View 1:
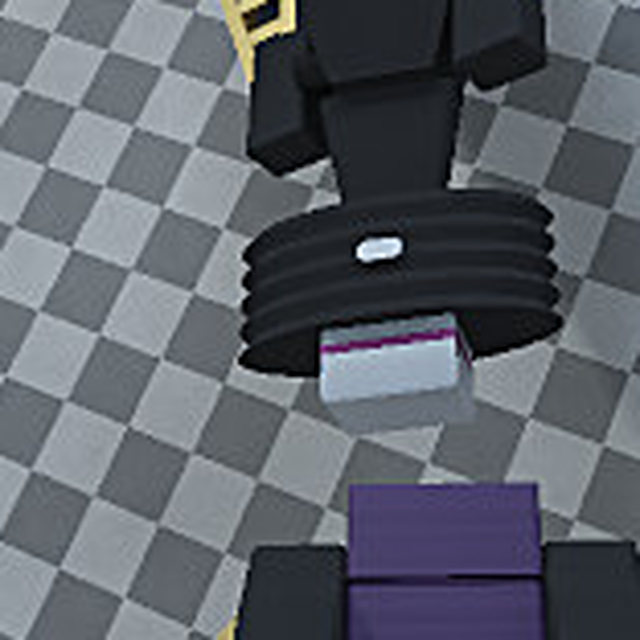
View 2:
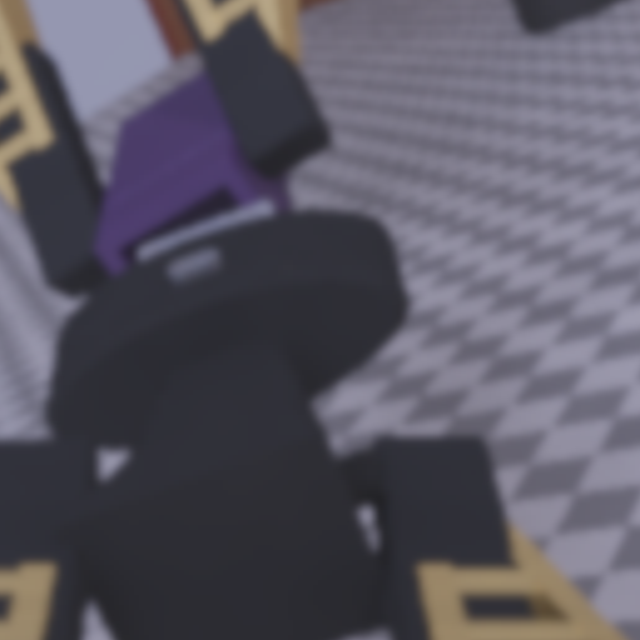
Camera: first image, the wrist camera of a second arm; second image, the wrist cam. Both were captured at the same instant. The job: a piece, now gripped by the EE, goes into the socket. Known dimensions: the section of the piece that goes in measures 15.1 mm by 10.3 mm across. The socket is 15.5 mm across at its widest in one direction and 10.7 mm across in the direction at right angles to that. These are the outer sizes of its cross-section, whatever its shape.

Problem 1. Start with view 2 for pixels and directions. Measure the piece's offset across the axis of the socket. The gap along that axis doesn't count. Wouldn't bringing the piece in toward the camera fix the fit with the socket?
No
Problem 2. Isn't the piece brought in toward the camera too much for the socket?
Yes
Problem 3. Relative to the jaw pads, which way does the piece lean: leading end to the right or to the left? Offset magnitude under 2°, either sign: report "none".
none
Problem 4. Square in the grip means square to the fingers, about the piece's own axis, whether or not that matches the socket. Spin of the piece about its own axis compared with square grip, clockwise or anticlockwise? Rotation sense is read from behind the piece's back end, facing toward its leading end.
Anticlockwise
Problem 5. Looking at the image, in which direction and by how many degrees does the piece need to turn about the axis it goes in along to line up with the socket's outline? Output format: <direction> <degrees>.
counterclockwise 11.7
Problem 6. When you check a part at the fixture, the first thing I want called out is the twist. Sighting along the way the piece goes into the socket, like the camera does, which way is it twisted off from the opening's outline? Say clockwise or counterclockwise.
clockwise
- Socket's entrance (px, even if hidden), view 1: [444, 508]
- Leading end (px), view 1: [400, 412]
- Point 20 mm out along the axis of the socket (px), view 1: [441, 341]
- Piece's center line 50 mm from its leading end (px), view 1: [390, 58]
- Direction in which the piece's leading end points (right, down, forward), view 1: [0.04, 0.86, -0.52]
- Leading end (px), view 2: [221, 261]
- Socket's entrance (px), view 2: [195, 252]
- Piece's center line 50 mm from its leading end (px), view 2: [230, 523]
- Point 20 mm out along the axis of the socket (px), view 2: [191, 334]
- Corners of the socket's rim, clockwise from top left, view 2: [115, 250], [225, 183], [275, 254], [166, 318]
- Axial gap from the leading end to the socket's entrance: 10.6 mm
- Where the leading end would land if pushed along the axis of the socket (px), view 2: [221, 222]
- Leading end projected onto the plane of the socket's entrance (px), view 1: [399, 503]
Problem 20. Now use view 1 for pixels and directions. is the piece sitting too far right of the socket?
no
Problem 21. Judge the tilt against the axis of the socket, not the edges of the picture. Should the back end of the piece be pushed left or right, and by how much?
Right, 1.6°
